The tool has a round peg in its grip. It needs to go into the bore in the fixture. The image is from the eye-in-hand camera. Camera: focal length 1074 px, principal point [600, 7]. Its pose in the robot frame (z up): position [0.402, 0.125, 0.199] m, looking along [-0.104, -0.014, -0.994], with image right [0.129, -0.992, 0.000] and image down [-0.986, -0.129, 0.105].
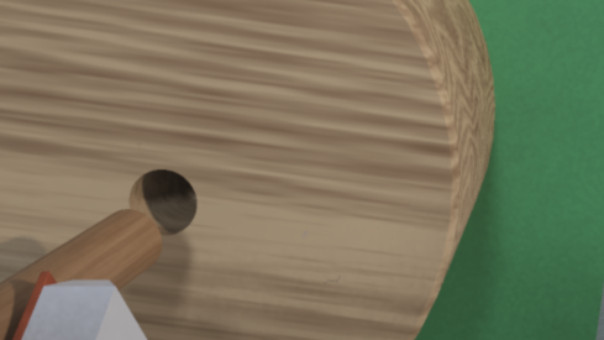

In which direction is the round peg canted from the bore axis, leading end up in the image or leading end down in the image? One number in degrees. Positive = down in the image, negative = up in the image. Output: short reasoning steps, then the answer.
Leading end at [131, 240]
10 mm back along its center line: [69, 281]
If it were straight, that would be at [84, 275]
The difference has a component of 7.1 px down in the image
At about 10.62 px/mm, that's 7.1 / 10.62 = 0.7 mm
Its tail end leans asin(0.7 / 10) = 4° that way, so its leading end points up in the image
Answer: -4
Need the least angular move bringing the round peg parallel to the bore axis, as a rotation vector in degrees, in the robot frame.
[8, 5, 0]
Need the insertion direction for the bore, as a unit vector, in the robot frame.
[0.00, 0.00, -1.00]
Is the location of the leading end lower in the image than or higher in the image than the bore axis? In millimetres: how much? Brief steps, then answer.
Leading end at [131, 240], bore at [163, 202]
Gap along the axis ≈ 7.6 mm
Pushed straight in, it lands at [162, 217]
Its miss has a component of 14.7 px down in the image
Scale that way ≈ 9.08 px/mm
Offset = 14.7 / 9.08 = 1.6 mm
Answer: 1.6 mm lower
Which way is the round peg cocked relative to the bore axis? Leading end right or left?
right
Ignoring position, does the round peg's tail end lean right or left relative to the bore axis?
left
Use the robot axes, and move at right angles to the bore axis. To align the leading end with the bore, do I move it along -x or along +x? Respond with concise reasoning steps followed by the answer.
Move right ≈ 0.1 mm, along [0.13, -0.99, 0.00]
Move down in the image ≈ -1.6 mm, along [-0.99, -0.13, 0.00]
x: 0.1 × 0.13 + -1.6 × -0.99 = 1.6 mm
Answer: +x
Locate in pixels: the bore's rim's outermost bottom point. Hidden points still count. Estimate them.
[164, 235]
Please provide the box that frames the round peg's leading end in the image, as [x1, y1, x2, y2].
[101, 209, 162, 270]
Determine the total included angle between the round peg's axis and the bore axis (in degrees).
9
